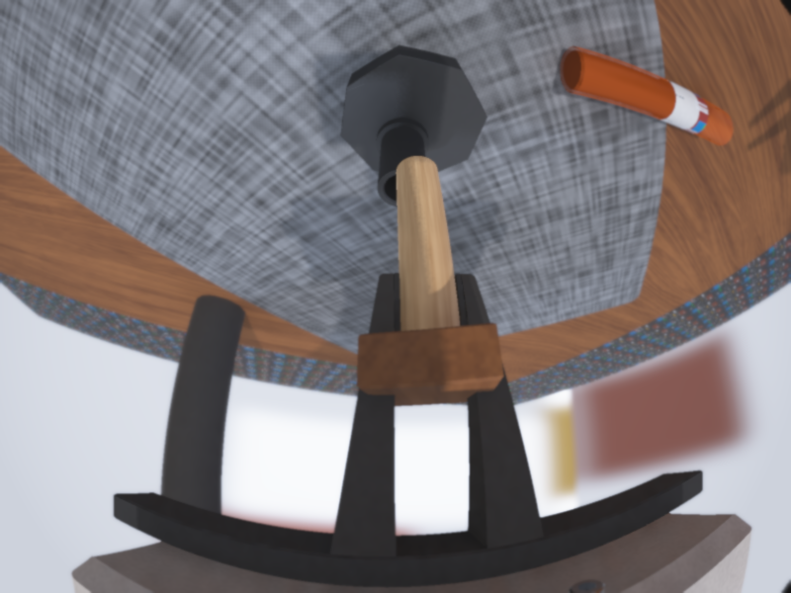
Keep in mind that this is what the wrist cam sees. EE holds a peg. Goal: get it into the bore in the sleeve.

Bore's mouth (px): (402, 189)
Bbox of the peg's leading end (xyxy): [396, 156, 437, 187]
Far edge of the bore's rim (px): (403, 202)
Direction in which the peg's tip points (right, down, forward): [0.00, -0.88, 0.47]
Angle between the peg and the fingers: 0 deg
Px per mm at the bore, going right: 2.9
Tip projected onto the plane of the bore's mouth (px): (415, 155)
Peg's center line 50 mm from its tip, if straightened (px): (423, 336)

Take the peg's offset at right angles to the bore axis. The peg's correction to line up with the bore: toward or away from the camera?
Away

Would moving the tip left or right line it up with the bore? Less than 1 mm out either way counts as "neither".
Left

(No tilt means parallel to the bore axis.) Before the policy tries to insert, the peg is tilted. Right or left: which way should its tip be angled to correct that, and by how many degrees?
Right, 2 degrees

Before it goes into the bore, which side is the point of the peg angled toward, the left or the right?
It's angled toward the left.

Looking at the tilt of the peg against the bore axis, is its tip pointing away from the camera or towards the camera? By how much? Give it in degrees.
Towards, 1 deg
